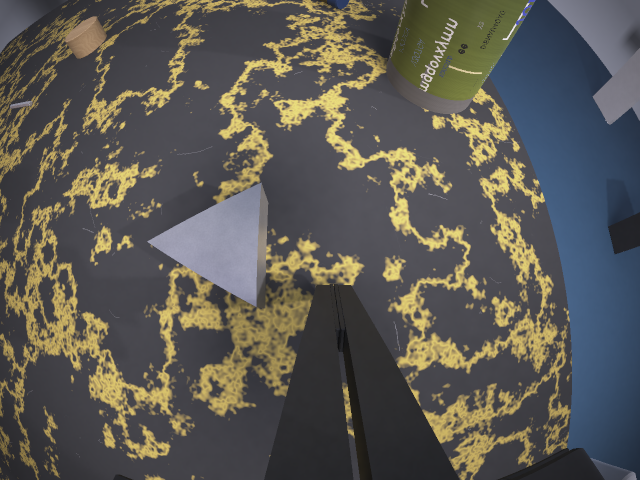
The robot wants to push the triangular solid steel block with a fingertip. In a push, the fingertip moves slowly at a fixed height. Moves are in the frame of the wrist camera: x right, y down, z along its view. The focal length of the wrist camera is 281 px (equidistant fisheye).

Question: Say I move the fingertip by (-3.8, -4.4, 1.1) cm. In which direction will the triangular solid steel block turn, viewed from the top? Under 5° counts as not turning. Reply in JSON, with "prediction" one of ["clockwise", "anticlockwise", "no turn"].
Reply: {"prediction": "anticlockwise"}

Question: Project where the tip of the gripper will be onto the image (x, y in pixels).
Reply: (255, 200)

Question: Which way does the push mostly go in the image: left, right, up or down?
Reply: up
